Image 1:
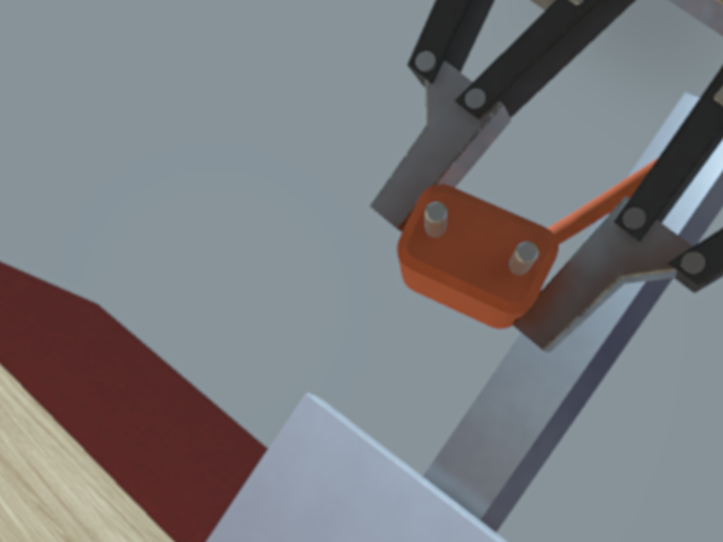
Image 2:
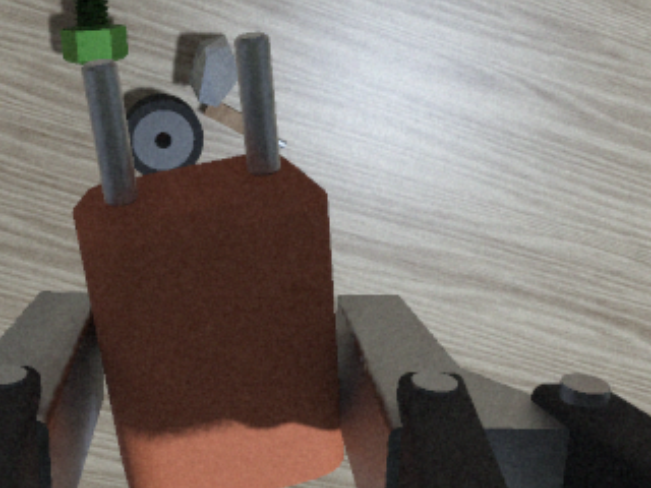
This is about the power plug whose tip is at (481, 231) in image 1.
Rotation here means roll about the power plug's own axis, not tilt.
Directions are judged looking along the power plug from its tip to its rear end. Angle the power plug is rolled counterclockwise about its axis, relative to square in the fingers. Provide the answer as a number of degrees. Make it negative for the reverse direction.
+16
